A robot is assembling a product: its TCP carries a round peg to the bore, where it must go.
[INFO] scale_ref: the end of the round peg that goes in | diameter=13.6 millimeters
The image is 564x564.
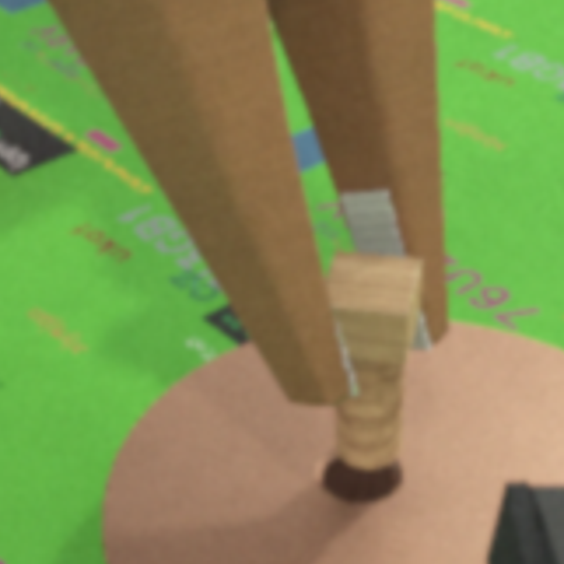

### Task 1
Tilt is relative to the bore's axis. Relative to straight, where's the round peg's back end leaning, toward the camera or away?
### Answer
It's leaning toward the camera.

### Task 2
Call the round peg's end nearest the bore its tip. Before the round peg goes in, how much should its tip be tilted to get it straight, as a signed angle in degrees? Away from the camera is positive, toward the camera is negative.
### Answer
-3°

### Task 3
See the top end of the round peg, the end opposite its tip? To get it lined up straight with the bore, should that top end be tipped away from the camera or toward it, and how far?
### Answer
Away from the camera, 3 degrees.

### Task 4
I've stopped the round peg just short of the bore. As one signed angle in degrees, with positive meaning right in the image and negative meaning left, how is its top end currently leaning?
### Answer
-2°

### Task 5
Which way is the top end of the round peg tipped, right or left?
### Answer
It's tipped left.

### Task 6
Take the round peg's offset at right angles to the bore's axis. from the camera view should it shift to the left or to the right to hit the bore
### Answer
to the left

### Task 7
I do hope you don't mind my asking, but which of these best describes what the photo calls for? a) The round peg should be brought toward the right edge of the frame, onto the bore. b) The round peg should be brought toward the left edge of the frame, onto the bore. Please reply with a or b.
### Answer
b
